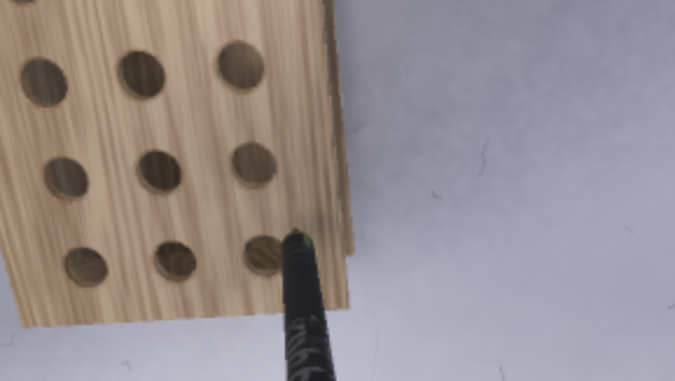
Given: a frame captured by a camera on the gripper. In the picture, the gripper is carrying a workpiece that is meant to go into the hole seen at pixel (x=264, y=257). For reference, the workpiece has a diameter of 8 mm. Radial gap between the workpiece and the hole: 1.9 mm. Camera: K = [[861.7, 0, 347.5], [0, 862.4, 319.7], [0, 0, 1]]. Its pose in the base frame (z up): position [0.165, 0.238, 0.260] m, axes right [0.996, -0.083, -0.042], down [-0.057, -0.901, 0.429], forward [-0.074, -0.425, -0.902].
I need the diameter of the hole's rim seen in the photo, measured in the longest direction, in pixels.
44 px
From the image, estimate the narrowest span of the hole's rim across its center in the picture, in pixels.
40 px
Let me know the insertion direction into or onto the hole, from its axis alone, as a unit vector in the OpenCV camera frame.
[0.04, -0.43, 0.90]
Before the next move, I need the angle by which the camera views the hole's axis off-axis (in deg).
23°
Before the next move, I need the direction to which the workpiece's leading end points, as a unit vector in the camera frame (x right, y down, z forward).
[-0.08, -0.37, 0.92]
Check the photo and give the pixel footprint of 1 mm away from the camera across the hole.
3.5
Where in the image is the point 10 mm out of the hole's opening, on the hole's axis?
[259, 271]
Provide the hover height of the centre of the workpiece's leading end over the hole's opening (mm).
4 mm
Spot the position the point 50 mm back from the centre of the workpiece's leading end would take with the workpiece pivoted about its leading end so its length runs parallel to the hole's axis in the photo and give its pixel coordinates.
[271, 311]
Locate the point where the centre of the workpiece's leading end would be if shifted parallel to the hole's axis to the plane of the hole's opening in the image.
[297, 223]
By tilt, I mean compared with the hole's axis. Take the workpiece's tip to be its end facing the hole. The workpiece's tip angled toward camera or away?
away
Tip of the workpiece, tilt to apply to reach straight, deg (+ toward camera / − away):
6°
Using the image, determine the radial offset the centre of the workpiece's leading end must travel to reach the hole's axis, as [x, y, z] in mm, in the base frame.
[-9.9, -8.8, 0.0]
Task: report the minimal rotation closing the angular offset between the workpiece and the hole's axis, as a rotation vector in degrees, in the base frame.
[3, -8, 0]
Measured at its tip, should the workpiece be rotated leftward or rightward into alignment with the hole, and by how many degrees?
Rightward, 6°
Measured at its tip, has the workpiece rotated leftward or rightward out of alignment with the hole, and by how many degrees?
Leftward, 6°
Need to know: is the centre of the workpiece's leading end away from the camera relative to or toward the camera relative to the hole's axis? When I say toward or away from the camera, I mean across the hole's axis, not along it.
Toward
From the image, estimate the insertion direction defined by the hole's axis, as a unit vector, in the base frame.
[0.00, 0.00, -1.00]
